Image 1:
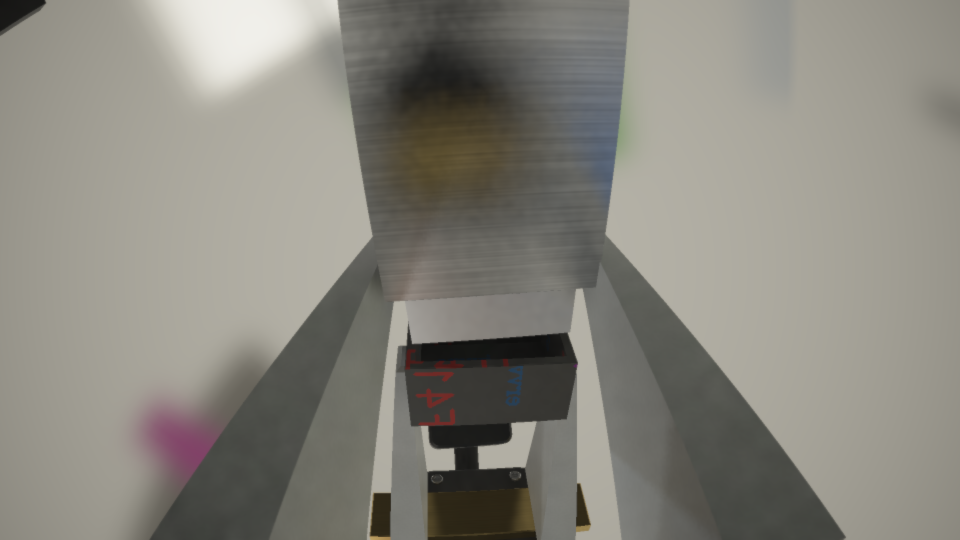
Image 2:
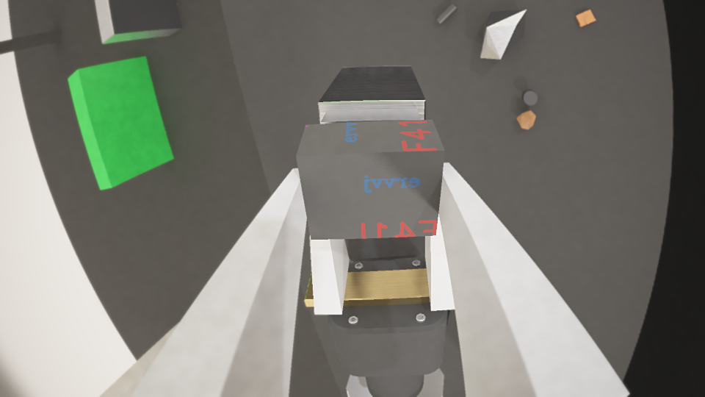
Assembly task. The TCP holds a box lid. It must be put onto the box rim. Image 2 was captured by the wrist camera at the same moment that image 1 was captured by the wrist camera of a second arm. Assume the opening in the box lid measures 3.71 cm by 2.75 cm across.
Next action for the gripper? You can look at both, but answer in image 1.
Tilt the box lid's rear end 3° right and 7° farther from the camera, pivoting on its leading end. Move the box lid 0.9 mm closer to the camera. Then slide it straight on.
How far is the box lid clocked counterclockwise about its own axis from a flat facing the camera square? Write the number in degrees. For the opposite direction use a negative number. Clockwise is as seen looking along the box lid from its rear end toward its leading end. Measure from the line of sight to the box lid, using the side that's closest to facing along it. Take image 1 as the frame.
-6
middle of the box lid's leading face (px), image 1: [487, 325]
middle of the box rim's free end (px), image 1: [487, 299]
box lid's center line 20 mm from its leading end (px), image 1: [485, 379]
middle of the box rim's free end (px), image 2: [371, 154]
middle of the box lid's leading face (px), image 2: [370, 163]
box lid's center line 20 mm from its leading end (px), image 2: [372, 197]
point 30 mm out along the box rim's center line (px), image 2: [367, 193]
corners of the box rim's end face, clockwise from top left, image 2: [320, 122], [420, 120], [419, 185], [326, 186]
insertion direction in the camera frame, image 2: [0.09, -0.50, 0.86]
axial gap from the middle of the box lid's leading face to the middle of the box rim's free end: 9.8 mm
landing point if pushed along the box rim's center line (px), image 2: [371, 152]
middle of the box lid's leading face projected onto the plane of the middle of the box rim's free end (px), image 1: [486, 297]
